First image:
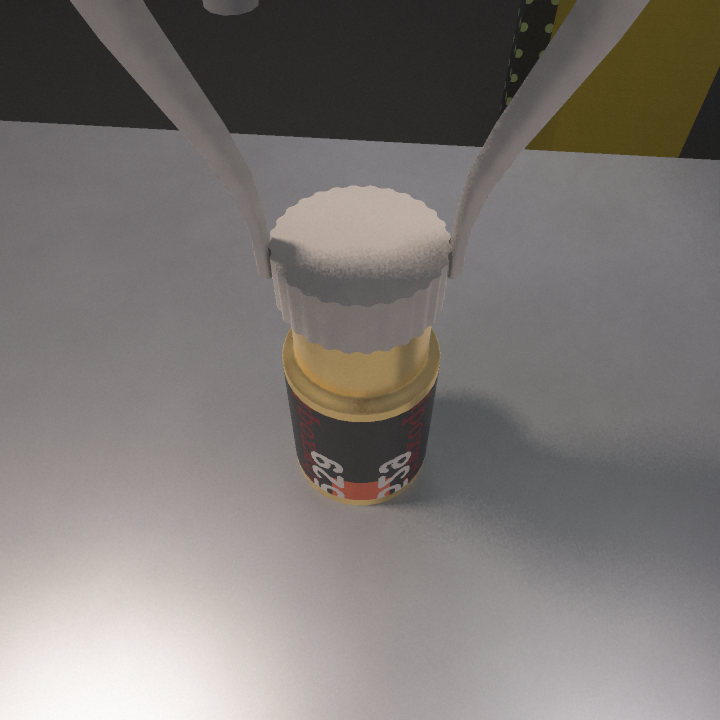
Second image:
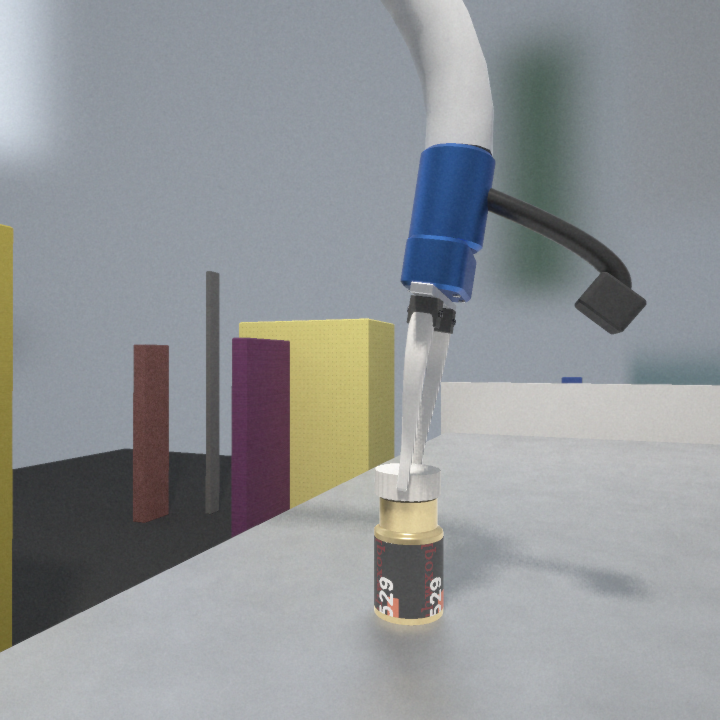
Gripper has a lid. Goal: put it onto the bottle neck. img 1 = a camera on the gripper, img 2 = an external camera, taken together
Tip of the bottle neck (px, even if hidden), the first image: (361, 293)
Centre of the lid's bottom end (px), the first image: (360, 288)
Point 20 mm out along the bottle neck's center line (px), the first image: (361, 233)
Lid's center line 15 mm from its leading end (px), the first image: (359, 244)
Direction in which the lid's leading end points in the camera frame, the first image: [0.00, 0.62, 0.78]
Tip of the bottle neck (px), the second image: (408, 495)
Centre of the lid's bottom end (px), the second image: (407, 493)
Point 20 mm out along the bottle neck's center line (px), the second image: (408, 465)
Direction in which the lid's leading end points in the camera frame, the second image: [-0.01, 1.00, 0.00]
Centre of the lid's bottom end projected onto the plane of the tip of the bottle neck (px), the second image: (407, 495)
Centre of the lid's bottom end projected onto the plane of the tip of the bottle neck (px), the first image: (360, 292)

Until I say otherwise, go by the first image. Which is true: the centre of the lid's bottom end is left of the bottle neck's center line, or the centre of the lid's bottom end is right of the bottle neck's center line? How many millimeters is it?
0 mm

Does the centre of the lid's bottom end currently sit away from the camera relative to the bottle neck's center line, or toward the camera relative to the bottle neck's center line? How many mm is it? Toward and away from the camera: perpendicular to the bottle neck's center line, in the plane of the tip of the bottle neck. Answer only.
Away, 1 mm

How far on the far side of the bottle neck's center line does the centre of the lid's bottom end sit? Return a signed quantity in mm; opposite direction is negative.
+1

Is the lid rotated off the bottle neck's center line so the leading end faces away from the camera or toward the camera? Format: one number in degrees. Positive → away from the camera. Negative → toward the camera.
+1

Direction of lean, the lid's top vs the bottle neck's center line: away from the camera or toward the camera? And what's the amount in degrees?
Toward, 1 degree
